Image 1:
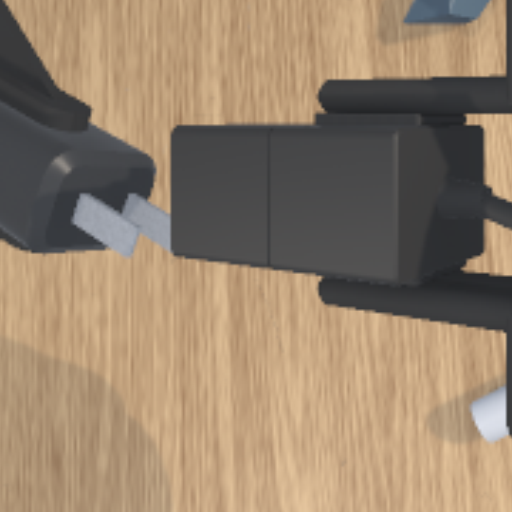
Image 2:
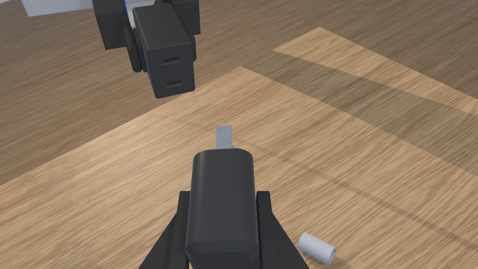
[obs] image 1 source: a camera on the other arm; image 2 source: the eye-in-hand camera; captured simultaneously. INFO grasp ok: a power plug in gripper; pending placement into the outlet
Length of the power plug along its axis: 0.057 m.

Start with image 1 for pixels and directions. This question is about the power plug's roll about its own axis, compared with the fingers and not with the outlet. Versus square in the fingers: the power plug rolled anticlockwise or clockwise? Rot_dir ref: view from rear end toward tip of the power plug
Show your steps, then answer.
Across its tip, its midline runs from (153, 256) to (163, 226)
Square in the fingers, that would run from (155, 256) to (162, 226)
So it's rolled about 6° anticlockwise
Answer: anticlockwise
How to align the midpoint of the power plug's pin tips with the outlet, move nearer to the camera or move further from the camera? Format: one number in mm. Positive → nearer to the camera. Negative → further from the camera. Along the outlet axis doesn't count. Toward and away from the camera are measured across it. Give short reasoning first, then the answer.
Image 1: tip at (158, 241), outlet at (231, 184)
Image 2: tip at (225, 136), outlet at (173, 72)
Let g be the gap along the axis, d the offset away from image 1's camera, and s the offset downward in image 1
s ≈ 11.1 mm
In image 1 it looks 13.2 mm out along the axis: 0.75 g - 0.66 d + 0.04 s = 13.2
In image 2 it looks 33.2 mm out along the axis: 0.61 g + 0.79 d + 0.03 s = 33.2
Solving: g = 31.9 mm, d = 17.0 mm
Answer: +17.0
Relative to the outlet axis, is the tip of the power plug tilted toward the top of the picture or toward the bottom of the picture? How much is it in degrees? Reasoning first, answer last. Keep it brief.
Tip at (158, 241)
50 mm back along its center line: (11, 148)
If it were straight, that would be at (2, 222)
The difference has a component of 74.3 px toward the top of the picture
At about 4.43 px/mm, that's 74.3 / 4.43 = 16.8 mm
Its rear end leans asin(16.8 / 50) = 20° that way, so its tip points toward the bottom of the picture
Answer: down, 20°
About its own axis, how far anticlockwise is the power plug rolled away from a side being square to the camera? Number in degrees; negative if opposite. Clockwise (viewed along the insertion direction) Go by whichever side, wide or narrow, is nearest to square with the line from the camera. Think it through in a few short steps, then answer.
Across its tip, its midline runs from (153, 256) to (163, 226)
Square to the camera, that would run from (149, 255) to (168, 227)
So it's rolled about 24° clockwise
Answer: -24
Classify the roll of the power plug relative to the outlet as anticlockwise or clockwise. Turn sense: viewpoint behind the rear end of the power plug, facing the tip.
anticlockwise
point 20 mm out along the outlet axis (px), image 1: (143, 179)
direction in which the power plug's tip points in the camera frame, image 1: [0.80, 0.34, -0.50]
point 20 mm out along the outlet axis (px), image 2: (184, 100)
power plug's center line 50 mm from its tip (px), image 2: (224, 247)
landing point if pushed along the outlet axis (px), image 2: (203, 91)
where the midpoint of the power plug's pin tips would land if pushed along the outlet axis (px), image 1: (288, 256)
